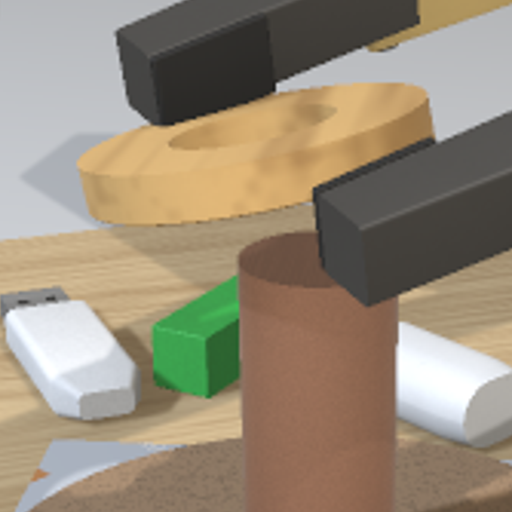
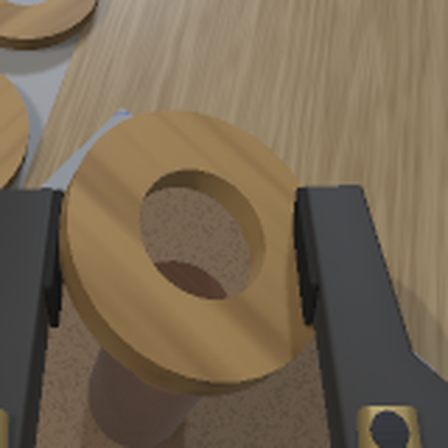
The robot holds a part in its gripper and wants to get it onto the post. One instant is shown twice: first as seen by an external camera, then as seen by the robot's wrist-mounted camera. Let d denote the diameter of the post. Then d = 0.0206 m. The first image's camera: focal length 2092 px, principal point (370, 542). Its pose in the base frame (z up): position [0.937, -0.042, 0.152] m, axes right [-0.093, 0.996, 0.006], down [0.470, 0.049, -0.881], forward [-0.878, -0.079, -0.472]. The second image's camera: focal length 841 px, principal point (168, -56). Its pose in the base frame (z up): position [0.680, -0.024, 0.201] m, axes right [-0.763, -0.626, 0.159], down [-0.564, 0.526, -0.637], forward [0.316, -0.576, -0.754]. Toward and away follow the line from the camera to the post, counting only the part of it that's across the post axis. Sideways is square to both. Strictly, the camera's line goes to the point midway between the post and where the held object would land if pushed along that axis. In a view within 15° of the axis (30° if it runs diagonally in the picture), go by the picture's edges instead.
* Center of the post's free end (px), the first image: (318, 258)
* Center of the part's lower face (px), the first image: (262, 175)
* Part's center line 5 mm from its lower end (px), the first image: (254, 135)
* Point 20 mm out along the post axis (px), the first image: (317, 104)
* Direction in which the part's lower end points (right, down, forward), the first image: [0.18, 0.91, 0.36]
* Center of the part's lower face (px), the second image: (189, 248)
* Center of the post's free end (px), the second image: (175, 324)
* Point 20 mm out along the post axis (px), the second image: (198, 283)
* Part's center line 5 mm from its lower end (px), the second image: (200, 234)
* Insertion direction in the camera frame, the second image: [-0.16, 0.64, 0.75]
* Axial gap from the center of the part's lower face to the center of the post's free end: 12.3 mm
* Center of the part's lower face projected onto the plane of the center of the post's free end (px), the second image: (176, 274)
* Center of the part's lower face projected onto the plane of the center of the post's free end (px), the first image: (264, 270)
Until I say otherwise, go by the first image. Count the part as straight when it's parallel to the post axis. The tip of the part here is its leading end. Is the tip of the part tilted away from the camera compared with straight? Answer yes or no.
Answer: no
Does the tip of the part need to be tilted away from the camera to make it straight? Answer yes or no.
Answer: yes
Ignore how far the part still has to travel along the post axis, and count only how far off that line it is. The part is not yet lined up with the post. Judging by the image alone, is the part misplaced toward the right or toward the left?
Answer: Toward the left
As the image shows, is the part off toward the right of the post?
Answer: No
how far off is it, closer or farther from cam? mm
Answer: closer, 4.1 mm
